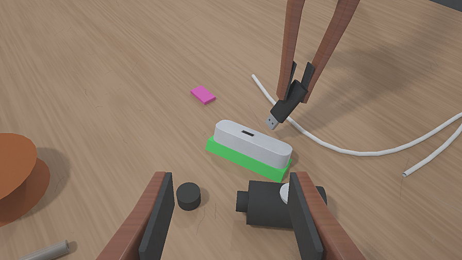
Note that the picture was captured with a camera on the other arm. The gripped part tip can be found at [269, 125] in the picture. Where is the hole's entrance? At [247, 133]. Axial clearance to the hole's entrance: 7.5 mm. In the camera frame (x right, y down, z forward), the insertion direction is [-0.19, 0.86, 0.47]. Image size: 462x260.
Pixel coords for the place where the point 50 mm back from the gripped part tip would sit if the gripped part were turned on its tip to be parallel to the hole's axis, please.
[282, 78]
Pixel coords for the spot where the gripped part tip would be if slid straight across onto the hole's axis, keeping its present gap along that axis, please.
[249, 126]
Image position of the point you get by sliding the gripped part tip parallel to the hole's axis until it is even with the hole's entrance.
[267, 132]
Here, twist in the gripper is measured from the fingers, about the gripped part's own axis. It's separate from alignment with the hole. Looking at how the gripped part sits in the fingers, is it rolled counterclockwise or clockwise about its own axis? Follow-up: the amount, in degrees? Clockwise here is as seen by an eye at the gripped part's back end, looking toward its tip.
Can't tell exactly from this view: somewhere between 18° counterclockwise and 57° counterclockwise. A closer look or another angle would help.
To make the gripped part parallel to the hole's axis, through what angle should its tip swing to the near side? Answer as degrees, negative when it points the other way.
1
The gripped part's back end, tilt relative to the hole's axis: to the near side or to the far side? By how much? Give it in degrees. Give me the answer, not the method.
near side, 1°
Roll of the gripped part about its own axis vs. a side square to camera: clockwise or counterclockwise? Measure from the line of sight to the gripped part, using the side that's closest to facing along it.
clockwise
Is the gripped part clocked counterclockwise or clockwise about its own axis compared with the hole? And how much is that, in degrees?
Can't tell exactly from this view: somewhere between 48° clockwise and 9° clockwise. I'd look again from closer, or from another side.
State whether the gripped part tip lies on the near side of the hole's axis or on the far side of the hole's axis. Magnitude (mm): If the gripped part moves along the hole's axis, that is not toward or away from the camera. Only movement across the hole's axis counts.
far side, 13.0 mm
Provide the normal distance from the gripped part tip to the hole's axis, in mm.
22.5 mm
